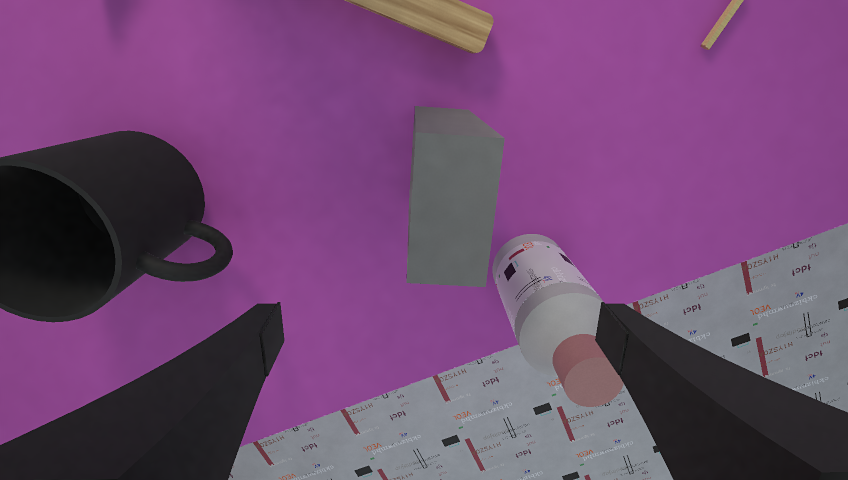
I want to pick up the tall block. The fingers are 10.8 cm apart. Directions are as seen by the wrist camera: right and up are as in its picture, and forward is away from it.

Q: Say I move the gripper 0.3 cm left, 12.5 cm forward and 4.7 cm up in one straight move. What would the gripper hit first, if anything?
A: The tall block

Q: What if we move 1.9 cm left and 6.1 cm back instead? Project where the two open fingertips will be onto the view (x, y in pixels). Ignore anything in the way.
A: (103, 373) and (618, 371)

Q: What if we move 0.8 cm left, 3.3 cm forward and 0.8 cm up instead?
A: (287, 287) and (549, 287)

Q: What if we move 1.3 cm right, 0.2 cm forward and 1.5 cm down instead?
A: (322, 364) and (633, 363)

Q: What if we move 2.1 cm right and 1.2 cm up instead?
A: (343, 285) and (657, 285)

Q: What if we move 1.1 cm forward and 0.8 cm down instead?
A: (291, 339) and (586, 338)

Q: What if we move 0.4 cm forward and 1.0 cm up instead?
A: (286, 291) and (593, 291)

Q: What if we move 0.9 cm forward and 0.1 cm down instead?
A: (290, 320) and (588, 319)

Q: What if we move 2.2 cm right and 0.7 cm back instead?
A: (344, 325) and (673, 324)
